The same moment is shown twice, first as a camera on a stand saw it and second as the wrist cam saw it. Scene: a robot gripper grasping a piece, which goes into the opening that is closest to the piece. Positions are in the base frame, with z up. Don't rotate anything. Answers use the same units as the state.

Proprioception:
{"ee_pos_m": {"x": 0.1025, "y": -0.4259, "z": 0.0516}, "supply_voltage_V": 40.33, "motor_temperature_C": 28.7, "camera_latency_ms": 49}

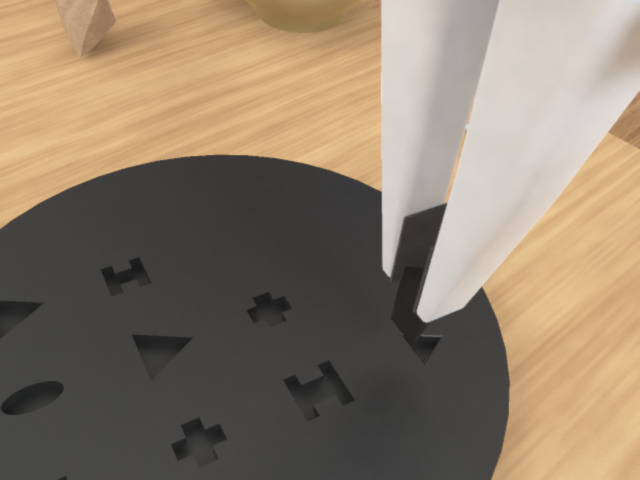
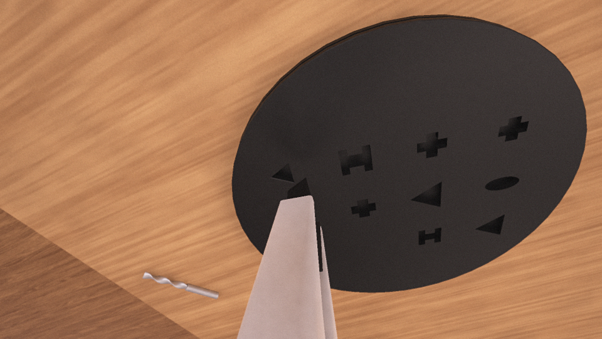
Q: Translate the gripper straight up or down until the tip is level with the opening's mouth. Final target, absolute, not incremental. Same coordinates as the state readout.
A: {"x": 0.1025, "y": -0.4259, "z": 0.0307}

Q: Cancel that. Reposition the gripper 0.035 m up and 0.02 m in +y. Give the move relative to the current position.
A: {"x": 0.0000, "y": 0.0200, "z": 0.0350}

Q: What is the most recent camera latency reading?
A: 49 ms
